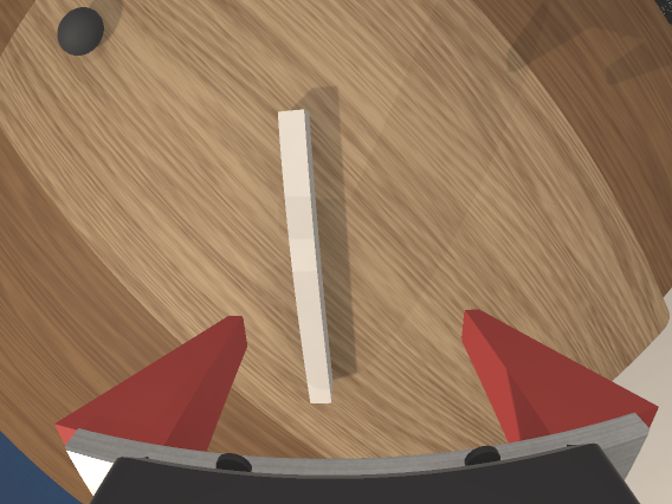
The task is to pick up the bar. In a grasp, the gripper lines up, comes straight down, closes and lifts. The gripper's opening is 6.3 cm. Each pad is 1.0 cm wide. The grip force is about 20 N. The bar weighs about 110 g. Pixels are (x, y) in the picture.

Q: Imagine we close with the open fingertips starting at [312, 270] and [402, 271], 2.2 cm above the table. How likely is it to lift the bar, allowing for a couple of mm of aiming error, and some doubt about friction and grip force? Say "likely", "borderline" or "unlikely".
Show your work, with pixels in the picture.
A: Way in: a finger hits the bar at [311, 281].
Answer: unlikely
